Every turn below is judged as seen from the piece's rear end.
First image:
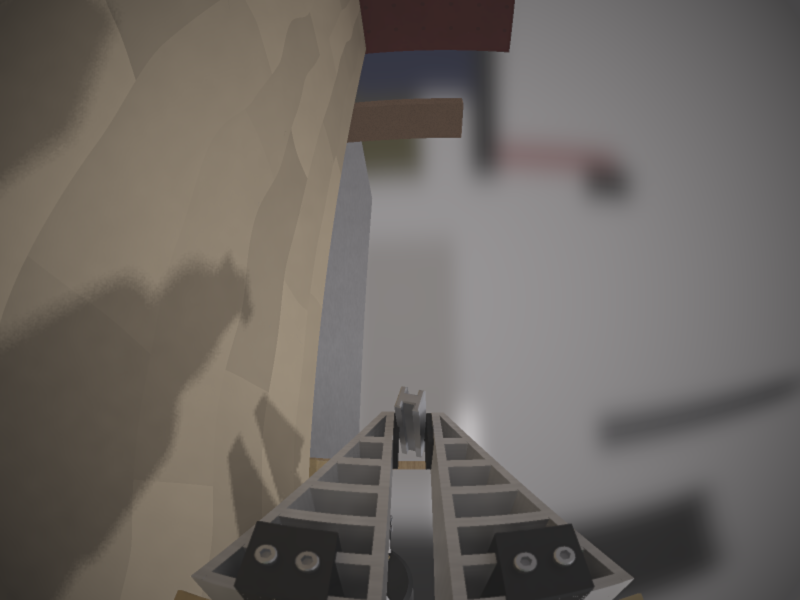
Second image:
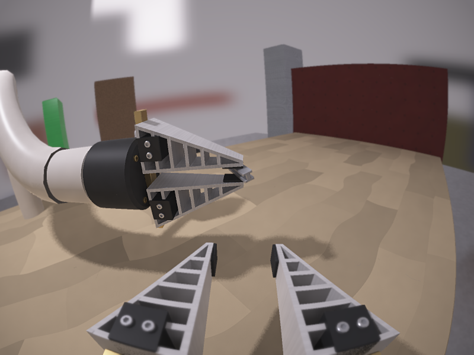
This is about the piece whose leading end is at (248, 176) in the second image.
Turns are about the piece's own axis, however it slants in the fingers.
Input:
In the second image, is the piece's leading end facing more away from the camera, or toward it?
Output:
toward
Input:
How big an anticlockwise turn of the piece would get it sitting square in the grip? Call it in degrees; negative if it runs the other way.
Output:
15
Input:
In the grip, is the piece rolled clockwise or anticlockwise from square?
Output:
clockwise
